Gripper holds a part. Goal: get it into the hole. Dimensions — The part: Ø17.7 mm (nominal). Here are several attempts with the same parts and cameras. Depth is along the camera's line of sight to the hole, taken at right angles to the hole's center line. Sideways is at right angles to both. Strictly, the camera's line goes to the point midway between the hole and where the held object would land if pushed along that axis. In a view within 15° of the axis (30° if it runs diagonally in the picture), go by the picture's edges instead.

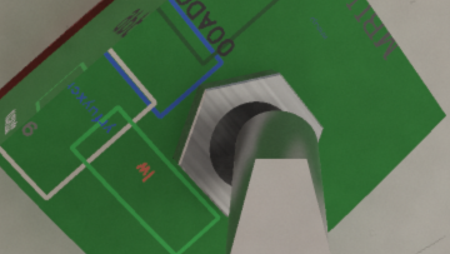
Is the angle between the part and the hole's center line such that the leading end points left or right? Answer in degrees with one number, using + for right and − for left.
20

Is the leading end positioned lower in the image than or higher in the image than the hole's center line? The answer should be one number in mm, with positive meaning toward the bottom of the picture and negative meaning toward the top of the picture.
-0.6

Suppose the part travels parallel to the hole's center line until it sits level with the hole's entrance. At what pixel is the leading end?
(270, 142)

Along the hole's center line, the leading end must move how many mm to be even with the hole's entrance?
4.2 mm

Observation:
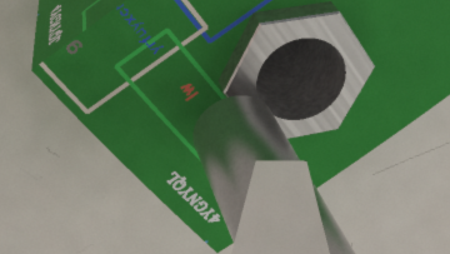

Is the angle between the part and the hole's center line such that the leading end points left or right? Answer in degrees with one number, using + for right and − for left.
-2

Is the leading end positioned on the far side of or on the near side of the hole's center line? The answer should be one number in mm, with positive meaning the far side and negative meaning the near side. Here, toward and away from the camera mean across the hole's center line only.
0.9

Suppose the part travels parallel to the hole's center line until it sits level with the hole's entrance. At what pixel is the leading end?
(229, 119)

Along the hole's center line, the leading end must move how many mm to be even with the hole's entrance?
4.4 mm
